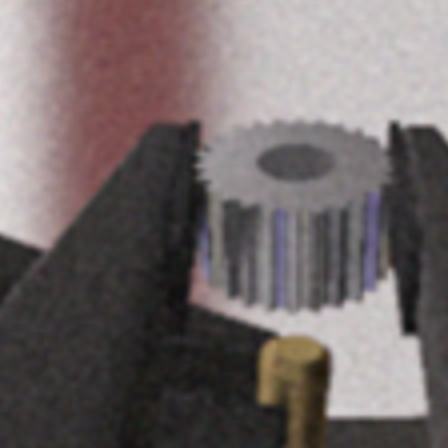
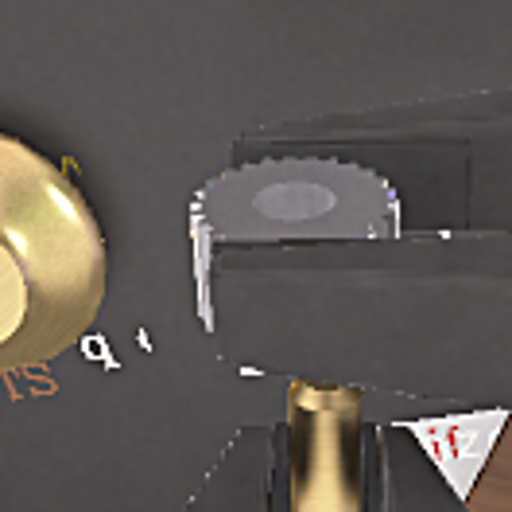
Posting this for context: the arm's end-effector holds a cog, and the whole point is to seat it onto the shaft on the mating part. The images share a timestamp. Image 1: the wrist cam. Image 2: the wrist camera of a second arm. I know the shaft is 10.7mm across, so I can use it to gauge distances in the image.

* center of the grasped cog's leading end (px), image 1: (295, 259)
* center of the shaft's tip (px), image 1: (299, 347)
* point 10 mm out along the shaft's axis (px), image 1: (304, 292)
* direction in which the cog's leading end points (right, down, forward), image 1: [-0.01, 0.94, 0.33]
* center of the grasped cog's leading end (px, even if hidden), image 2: (298, 303)
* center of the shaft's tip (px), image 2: (325, 379)
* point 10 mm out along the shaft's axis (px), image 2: (325, 317)
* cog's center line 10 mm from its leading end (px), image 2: (296, 240)
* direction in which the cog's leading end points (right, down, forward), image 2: [0.03, 0.86, 0.51]
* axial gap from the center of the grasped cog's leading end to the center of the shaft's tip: 13 mm
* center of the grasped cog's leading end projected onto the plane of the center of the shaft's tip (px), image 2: (300, 384)
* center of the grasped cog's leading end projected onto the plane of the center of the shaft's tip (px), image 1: (289, 331)
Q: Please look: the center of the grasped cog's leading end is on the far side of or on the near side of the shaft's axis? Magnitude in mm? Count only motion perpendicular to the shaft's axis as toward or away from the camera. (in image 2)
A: 1 mm to the near side
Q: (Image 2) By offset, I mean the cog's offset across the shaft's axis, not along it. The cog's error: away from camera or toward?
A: Toward the camera.
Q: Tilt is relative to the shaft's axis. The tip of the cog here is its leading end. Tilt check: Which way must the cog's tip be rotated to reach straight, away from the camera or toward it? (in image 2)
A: The tip must be rotated 4° toward the camera.
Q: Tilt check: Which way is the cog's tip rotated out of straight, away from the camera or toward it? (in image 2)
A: The tip is rotated 4° away from the camera.
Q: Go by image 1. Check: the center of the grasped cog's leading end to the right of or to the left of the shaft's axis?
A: left
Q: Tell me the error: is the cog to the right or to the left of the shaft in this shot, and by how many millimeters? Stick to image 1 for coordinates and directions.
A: To the left, 2 millimeters
